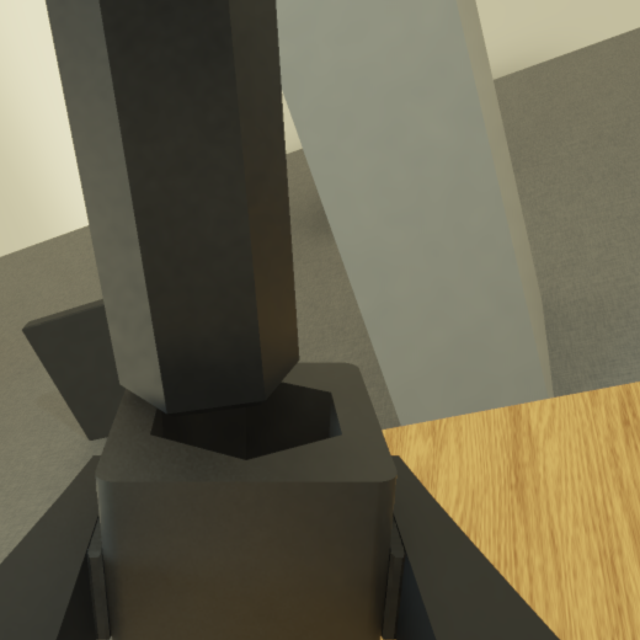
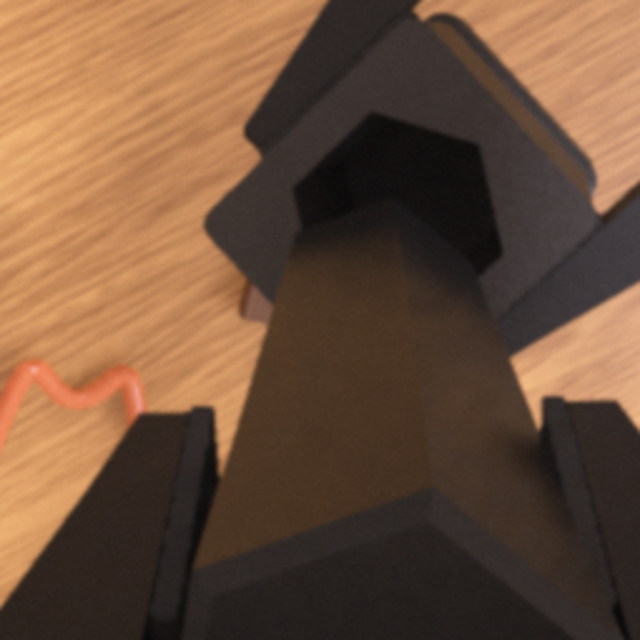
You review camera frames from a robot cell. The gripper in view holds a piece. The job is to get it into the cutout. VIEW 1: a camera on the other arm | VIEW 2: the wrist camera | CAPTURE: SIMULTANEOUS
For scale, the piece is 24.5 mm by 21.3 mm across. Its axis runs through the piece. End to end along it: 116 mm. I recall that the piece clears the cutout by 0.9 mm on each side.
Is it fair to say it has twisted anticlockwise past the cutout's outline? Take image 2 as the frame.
No
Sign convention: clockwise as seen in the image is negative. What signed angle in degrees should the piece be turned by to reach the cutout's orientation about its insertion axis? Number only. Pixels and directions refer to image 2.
23.7
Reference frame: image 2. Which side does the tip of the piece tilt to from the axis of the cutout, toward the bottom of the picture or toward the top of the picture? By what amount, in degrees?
up, 1.4°
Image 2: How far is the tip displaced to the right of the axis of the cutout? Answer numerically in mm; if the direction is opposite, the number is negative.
-3
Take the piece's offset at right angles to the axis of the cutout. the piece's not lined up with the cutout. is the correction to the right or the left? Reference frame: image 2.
to the right
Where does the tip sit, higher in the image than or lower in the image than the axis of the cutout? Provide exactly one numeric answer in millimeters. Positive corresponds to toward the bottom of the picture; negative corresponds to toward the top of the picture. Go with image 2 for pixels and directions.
9
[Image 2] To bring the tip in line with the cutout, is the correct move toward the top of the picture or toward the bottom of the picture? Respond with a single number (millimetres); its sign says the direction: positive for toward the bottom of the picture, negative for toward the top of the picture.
-9
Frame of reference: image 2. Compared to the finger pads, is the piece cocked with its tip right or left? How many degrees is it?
0.0°
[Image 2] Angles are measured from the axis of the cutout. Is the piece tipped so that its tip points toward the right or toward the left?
Its tip points toward the left.
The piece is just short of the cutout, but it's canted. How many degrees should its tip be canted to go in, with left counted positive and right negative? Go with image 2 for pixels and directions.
-6.5°
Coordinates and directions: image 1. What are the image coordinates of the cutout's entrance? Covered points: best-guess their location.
(246, 412)
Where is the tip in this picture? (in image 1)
(211, 379)
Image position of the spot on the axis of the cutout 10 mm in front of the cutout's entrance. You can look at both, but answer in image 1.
(246, 337)
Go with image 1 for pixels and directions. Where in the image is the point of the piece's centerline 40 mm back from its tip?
(168, 52)
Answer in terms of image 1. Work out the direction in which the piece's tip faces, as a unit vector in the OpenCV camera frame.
[0.09, 0.86, 0.50]
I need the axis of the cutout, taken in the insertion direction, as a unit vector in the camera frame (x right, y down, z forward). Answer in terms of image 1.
[0.00, 0.90, 0.44]
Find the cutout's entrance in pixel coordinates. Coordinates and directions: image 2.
(397, 221)
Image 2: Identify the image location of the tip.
(375, 297)
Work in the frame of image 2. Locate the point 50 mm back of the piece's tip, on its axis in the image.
(378, 399)
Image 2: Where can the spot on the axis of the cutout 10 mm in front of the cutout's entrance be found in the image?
(389, 231)
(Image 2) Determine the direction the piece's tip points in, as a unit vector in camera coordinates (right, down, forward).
[-0.02, -0.23, 0.97]
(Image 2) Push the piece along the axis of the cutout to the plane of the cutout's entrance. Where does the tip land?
(376, 295)
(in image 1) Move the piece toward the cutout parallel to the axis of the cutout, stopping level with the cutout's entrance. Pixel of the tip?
(211, 388)
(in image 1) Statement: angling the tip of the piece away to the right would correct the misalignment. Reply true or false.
false
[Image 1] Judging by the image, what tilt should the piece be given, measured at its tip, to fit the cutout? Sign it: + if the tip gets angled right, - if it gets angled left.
-5.5°
